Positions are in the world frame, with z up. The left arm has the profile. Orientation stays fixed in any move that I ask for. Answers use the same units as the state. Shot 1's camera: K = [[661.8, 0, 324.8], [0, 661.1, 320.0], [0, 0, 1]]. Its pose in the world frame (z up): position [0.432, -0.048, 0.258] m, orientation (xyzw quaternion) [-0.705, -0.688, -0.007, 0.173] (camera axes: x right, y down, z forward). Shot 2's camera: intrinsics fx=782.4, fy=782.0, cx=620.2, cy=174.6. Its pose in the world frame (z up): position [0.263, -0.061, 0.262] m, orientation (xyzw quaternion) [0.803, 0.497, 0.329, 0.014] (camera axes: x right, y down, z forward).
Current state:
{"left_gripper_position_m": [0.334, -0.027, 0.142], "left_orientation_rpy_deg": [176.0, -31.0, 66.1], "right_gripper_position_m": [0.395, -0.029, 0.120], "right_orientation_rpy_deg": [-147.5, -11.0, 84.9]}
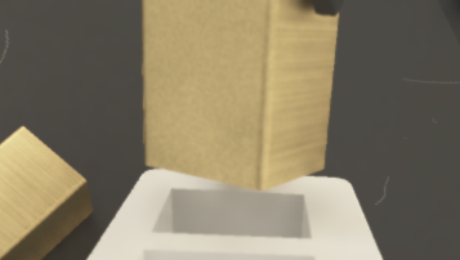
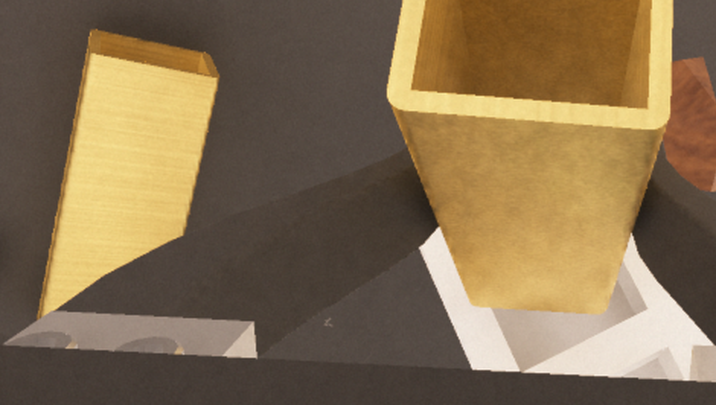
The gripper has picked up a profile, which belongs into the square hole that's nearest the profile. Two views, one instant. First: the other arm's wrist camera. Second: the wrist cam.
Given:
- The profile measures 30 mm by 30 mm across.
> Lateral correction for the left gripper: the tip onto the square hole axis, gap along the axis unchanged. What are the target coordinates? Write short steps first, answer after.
Now at [0.334, -0.027, 0.142]
Move by [0.004, -0.001, 0.005]
x: 0.334 + 0.004 = 0.338
y: -0.027 - 0.001 = -0.028
z: 0.142 + 0.005 = 0.147
Answer: [0.338, -0.028, 0.147]
